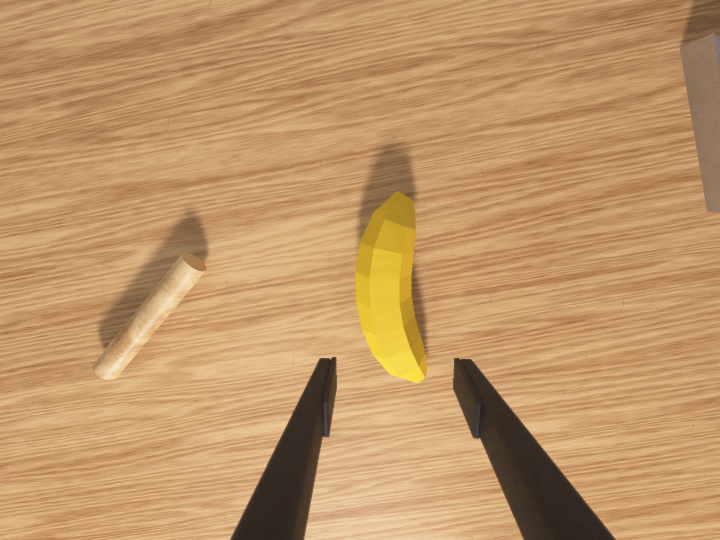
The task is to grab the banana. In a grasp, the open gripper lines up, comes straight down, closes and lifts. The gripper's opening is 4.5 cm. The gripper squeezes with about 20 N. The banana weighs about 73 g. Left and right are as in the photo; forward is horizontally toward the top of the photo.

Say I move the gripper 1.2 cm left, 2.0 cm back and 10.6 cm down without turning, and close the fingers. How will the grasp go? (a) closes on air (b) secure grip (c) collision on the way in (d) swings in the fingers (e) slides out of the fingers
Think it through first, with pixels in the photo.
Open fingertips: [332, 323] and [400, 324]
Their height above the table: 0.7 cm
Way in: a finger hits the banana at [404, 329].
Answer: c
